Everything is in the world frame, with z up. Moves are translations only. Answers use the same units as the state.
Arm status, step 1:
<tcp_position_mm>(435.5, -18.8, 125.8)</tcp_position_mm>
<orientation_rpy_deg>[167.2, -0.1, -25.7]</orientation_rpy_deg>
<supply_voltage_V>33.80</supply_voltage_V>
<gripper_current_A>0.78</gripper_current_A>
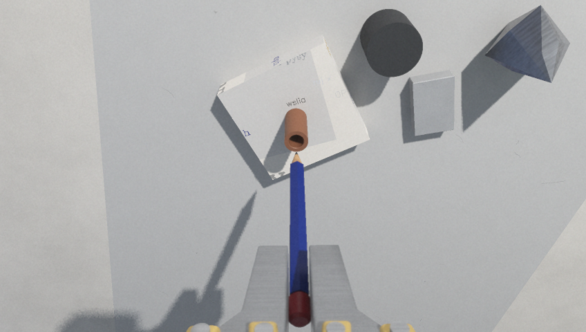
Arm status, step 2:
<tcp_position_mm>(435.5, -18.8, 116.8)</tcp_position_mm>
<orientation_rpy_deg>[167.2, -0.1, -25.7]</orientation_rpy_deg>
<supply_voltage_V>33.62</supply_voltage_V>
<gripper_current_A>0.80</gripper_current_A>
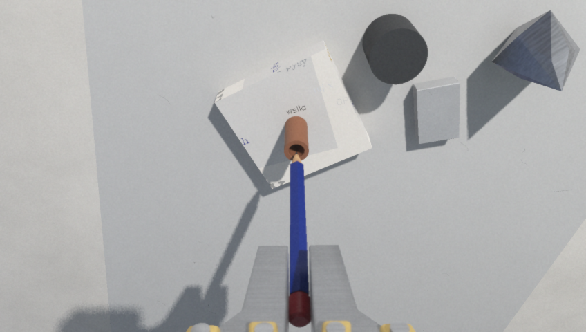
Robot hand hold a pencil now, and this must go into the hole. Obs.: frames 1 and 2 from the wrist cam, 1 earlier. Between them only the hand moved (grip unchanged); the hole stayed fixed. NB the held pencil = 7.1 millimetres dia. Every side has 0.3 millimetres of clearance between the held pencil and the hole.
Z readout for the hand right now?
116.8

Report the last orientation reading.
[167.2, -0.1, -25.7]

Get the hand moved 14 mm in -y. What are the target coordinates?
(435.5, -32.8, 116.8)
